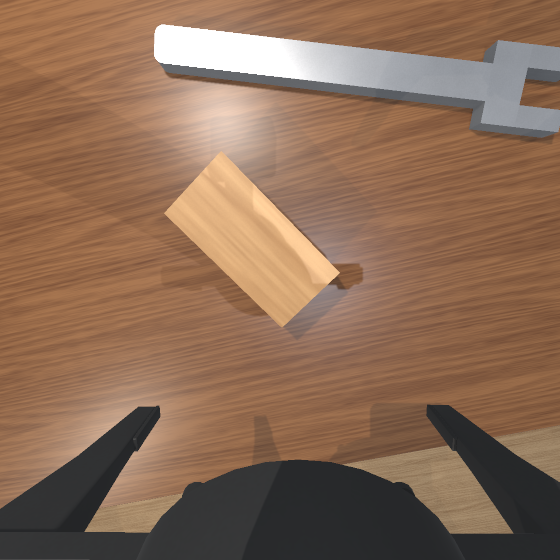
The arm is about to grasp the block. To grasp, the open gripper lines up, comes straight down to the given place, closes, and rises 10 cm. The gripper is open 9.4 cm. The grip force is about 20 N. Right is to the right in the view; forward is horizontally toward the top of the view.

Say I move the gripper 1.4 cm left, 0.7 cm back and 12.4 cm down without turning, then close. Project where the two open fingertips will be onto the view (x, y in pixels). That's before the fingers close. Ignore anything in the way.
[207, 323] and [333, 322]

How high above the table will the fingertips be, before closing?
0.4 cm

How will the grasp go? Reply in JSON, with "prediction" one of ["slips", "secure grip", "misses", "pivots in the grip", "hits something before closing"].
{"prediction": "misses"}

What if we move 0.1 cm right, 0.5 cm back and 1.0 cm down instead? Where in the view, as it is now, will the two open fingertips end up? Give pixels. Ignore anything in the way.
[175, 406] and [416, 405]
